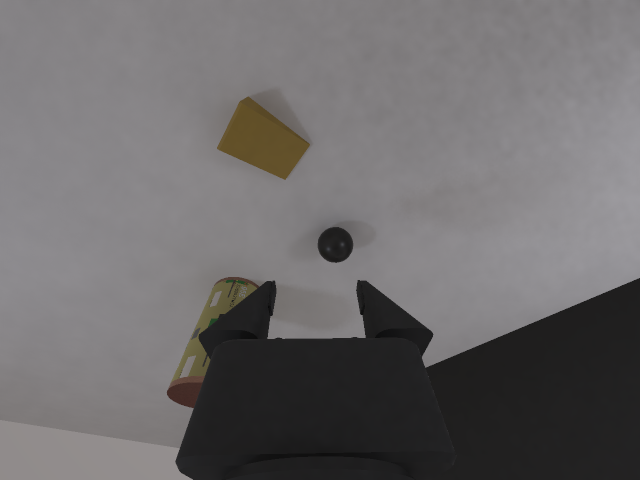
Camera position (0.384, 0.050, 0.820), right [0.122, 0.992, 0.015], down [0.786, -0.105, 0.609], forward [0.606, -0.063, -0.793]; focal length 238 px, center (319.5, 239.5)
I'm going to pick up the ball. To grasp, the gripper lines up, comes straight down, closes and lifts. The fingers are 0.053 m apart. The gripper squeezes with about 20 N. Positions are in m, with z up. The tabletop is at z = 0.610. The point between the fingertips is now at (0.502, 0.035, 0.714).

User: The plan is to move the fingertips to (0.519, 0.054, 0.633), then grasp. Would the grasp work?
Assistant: No

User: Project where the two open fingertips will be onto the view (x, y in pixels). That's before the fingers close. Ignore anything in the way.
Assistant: (310, 231) and (365, 231)

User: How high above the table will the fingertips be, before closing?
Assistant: 0.023 m
